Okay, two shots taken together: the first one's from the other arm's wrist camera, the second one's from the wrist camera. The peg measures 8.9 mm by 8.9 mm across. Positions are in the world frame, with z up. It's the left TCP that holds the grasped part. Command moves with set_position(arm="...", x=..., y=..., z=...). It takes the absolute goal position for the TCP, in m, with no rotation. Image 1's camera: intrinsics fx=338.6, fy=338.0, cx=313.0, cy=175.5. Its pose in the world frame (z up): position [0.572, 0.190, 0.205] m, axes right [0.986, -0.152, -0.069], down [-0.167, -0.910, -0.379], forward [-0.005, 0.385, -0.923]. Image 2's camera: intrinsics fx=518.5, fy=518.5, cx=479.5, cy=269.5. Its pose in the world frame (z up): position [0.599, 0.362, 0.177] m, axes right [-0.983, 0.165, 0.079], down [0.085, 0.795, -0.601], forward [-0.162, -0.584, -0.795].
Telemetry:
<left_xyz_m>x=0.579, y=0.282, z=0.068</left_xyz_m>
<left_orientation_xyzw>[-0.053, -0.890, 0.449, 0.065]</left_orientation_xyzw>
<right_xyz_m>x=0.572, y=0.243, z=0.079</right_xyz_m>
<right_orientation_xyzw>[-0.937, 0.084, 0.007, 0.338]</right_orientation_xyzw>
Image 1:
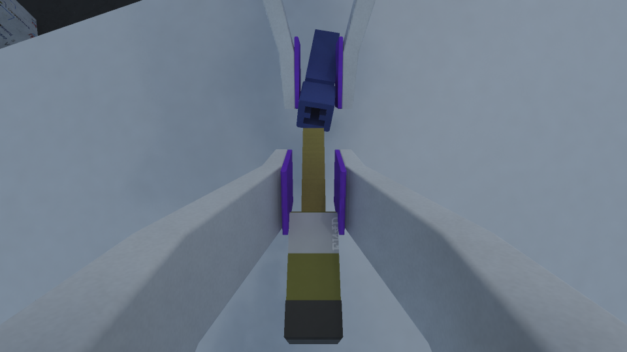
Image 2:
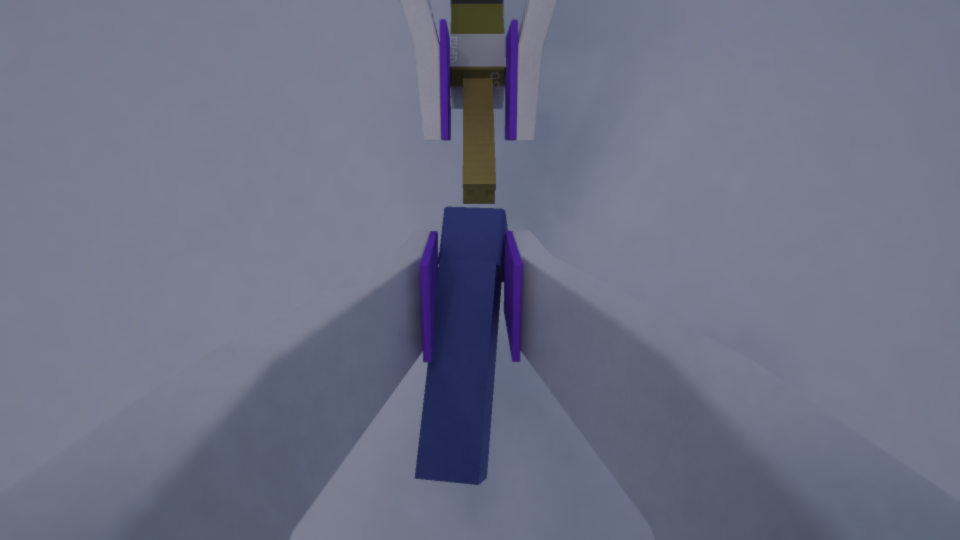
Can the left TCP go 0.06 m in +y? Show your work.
Now at x=0.579, y=0.282, z=0.068
Move by x=0.000, y=0.060, z=0.000
x: 0.579 + 0.000 = 0.579
y: 0.282 + 0.060 = 0.342
z: 0.068 + 0.000 = 0.068
Answer: set_position(arm="left", x=0.579, y=0.342, z=0.068)
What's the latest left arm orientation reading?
[-0.053, -0.890, 0.449, 0.065]
